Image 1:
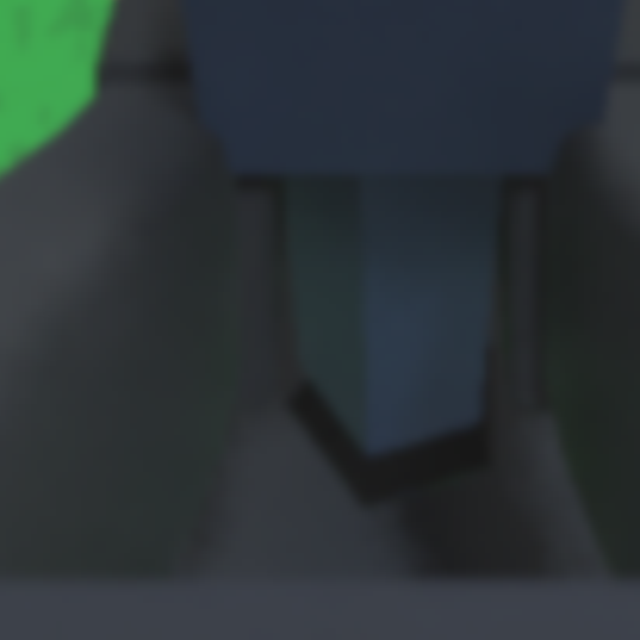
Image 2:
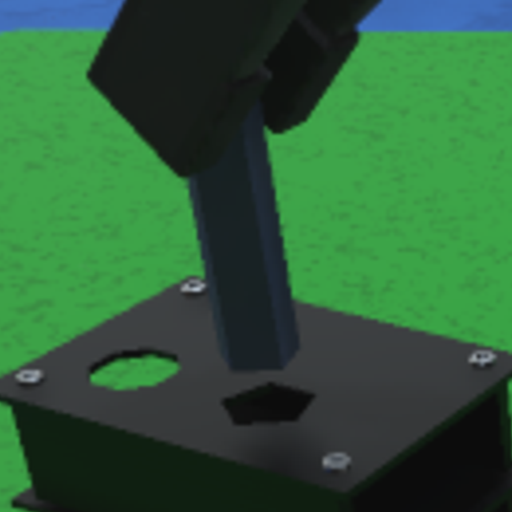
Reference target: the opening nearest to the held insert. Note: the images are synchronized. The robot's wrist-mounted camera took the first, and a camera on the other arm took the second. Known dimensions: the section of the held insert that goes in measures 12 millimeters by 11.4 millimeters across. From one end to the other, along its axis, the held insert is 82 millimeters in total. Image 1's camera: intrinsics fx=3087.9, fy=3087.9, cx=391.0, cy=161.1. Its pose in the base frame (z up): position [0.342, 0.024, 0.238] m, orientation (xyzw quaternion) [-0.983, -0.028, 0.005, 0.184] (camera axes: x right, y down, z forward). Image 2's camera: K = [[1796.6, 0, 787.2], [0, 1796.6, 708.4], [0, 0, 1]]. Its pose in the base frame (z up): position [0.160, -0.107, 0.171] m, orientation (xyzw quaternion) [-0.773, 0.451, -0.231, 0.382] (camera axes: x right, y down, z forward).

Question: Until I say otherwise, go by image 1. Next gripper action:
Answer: It's lined up and straight, so push it straight in.
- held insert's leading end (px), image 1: (398, 365)
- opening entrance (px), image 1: (398, 402)
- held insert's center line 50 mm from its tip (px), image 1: (401, 59)
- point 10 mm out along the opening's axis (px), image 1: (399, 356)
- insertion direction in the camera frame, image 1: [0.00, 0.36, 0.93]
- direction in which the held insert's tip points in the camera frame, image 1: [0.00, 0.36, 0.93]
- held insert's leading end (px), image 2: (259, 356)
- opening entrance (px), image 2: (268, 404)
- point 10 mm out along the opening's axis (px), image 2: (257, 344)
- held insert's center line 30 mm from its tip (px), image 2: (225, 161)
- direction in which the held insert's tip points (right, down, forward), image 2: [-0.01, 0.80, 0.60]
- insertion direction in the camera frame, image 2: [-0.01, 0.80, 0.60]
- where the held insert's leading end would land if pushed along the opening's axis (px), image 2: (268, 404)
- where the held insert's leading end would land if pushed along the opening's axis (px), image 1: (398, 402)
